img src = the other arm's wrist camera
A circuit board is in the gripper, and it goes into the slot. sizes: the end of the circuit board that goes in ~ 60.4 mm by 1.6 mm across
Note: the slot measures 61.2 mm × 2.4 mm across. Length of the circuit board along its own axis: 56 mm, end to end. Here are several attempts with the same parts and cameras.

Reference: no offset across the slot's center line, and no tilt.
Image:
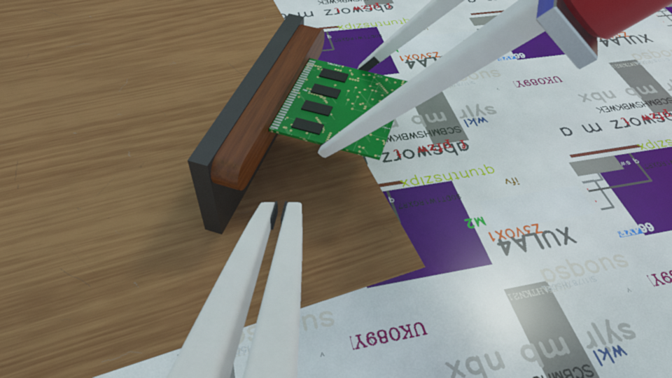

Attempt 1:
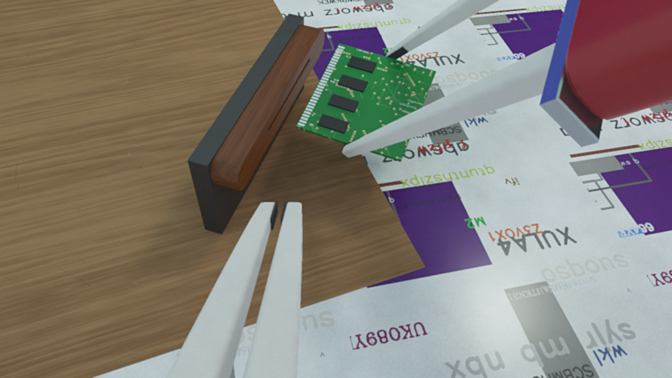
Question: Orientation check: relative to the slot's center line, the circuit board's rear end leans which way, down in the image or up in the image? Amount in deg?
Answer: 3° down
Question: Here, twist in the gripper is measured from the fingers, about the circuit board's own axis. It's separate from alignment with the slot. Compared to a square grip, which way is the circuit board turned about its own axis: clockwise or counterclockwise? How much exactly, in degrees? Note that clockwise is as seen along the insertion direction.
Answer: 0°
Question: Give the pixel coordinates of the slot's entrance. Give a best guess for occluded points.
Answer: (290, 92)
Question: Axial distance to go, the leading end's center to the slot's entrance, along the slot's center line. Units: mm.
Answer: 11.5 mm

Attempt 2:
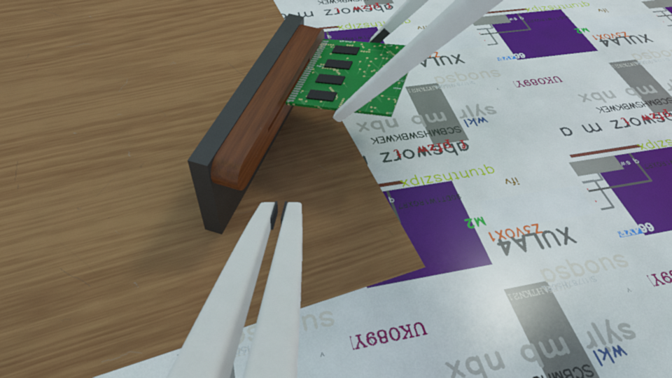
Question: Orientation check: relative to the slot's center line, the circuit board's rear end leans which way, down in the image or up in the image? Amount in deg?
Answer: 7° up
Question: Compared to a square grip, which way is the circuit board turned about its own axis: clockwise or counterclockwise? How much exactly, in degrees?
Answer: 0°
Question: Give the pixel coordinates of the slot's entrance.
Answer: (290, 92)
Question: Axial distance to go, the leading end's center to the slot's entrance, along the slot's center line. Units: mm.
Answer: 0.5 mm

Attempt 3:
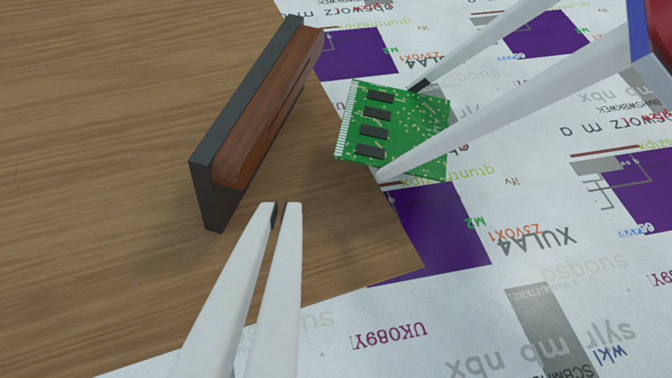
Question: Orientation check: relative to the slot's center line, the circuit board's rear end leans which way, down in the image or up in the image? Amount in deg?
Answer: 2° up
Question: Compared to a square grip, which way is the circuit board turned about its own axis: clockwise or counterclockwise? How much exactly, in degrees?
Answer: 0°
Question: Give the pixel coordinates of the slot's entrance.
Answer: (290, 92)
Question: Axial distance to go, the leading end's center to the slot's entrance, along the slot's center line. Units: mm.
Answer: 29.4 mm

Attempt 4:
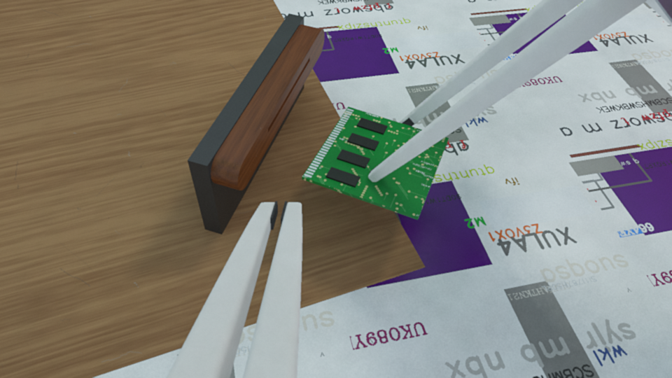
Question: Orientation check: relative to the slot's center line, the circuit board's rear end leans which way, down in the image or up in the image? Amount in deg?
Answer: 3° down
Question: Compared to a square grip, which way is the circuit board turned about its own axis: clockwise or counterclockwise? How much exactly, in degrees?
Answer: 13° counterclockwise
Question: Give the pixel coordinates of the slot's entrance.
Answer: (290, 92)
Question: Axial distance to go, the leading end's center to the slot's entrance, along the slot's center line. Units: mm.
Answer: 27.0 mm
